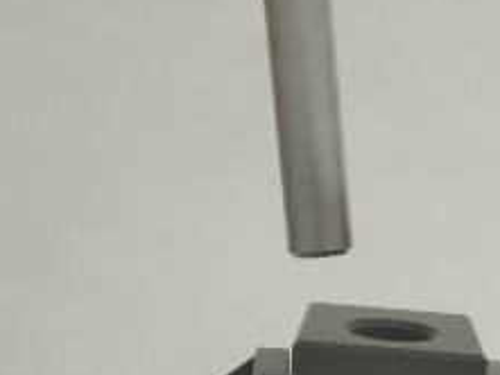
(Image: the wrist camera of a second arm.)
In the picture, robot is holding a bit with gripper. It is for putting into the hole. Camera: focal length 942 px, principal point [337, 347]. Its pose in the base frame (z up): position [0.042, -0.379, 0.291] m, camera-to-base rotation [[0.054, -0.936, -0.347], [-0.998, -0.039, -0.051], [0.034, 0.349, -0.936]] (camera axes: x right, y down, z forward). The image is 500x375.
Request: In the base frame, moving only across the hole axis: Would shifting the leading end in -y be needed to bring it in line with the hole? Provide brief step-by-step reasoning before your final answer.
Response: Move right ≈ 11.8 mm, along [-0.02, -1.00, 0.08]
Move away from the camera ≈ 0.0 mm, along [-0.10, -0.07, -0.99]
y: 11.8 × -1.0 + 0.0 × -0.07 = -11.8 mm
Final answer: yes
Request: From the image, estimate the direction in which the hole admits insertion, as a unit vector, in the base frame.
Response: [-0.99, 0.02, 0.10]
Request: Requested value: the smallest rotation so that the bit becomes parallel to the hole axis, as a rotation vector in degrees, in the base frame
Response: [-1, -5, -9]
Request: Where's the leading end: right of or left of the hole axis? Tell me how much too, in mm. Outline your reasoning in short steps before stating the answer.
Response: Leading end at [321, 255], hole at [391, 329]
Gap along the axis ≈ 10.8 mm
Pushed straight in, it lands at [316, 323]
Its miss has a component of 75.3 px left
Scale that way ≈ 6.37 px/mm
Offset = 75.3 / 6.37 = 11.8 mm
Final answer: 11.8 mm left
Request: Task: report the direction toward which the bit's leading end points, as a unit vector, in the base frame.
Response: [-0.97, -0.14, 0.18]
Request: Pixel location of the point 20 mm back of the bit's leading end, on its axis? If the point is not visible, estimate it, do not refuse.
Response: [309, 123]
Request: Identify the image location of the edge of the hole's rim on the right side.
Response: [433, 332]
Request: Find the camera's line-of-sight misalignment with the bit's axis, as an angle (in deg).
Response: 85
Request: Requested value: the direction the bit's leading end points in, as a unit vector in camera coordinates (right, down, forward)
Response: [0.09, 0.98, 0.18]
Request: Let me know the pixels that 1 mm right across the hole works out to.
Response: 6.4
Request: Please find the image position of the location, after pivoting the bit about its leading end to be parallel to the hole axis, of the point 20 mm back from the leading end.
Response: [330, 122]
